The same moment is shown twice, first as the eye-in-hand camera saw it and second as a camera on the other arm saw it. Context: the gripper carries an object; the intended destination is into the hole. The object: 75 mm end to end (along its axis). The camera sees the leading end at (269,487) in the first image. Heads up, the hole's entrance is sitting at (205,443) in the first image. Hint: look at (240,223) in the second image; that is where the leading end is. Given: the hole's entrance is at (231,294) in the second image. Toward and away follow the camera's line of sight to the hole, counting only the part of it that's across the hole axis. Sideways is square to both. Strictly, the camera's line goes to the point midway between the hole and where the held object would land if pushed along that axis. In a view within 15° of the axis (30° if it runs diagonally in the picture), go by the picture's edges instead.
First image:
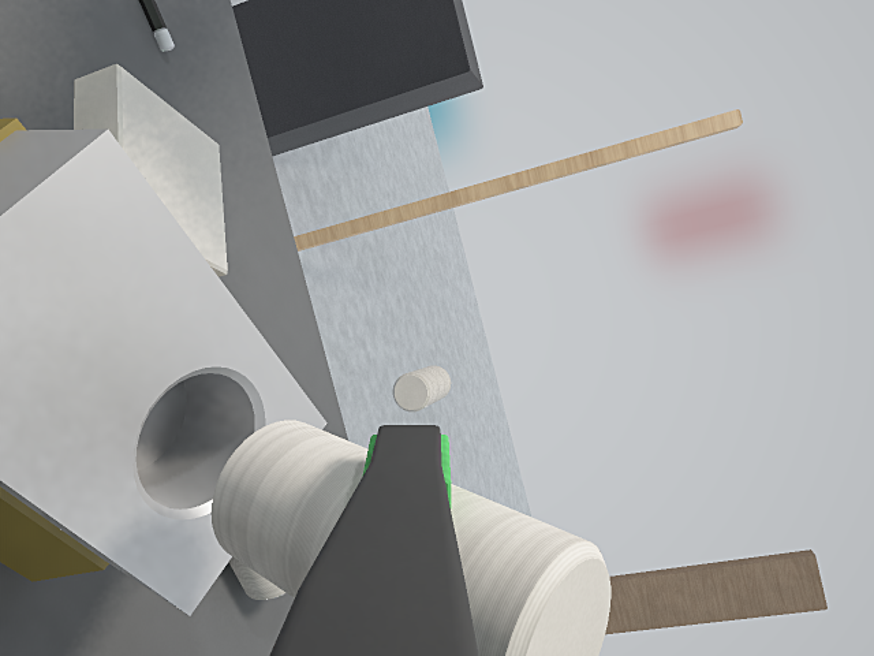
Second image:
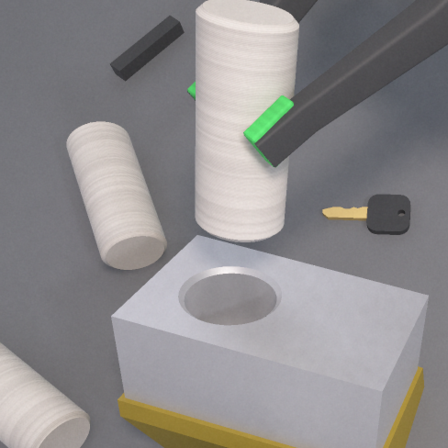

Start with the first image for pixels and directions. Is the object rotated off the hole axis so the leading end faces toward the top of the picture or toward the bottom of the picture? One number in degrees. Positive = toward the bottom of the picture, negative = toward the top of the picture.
-3
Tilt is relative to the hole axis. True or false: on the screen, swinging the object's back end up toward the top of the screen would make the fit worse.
False
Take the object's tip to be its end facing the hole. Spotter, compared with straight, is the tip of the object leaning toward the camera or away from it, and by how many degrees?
Away from the camera, 3°
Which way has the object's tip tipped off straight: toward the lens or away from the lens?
Away from the lens, by 3°.
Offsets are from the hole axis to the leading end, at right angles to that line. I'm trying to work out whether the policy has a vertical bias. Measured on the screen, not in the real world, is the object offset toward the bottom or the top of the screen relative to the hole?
Bottom
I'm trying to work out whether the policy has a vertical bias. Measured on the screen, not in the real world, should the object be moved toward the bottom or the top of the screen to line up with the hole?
Top
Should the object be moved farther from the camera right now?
Yes
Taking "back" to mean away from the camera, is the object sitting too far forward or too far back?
too far forward
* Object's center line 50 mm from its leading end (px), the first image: (443,580)
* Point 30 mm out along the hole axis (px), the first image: (286,476)
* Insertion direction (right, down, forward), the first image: [-0.81, -0.15, 0.57]
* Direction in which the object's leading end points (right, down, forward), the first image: [-0.76, -0.17, 0.63]
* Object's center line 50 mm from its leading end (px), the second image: (245,90)
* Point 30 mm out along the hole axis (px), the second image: (227,227)
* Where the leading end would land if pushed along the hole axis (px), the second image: (242,289)
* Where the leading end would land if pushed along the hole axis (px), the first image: (187,452)
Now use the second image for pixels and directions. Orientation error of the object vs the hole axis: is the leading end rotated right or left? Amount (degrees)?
Left, 4 degrees
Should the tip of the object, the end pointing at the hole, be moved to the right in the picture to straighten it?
Yes
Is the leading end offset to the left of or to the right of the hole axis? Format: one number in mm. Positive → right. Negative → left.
4.4
